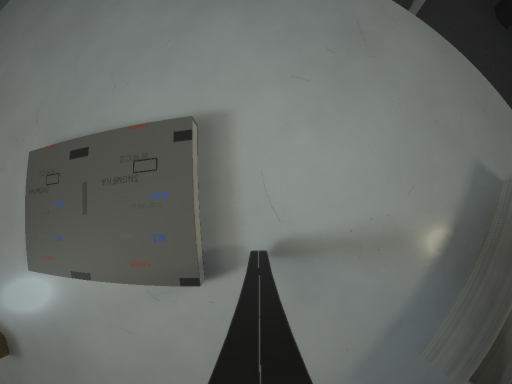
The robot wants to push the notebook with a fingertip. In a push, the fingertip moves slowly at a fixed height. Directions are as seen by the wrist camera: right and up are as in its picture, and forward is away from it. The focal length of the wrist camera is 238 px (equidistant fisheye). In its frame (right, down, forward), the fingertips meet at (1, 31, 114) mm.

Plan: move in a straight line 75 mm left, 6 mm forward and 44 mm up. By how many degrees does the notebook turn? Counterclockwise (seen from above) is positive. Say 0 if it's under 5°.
13

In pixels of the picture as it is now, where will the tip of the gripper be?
(125, 169)

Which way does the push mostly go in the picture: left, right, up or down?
left

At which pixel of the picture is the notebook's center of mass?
(91, 206)

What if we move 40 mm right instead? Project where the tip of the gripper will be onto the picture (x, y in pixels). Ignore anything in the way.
(336, 252)

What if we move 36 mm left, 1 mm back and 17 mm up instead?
(185, 220)
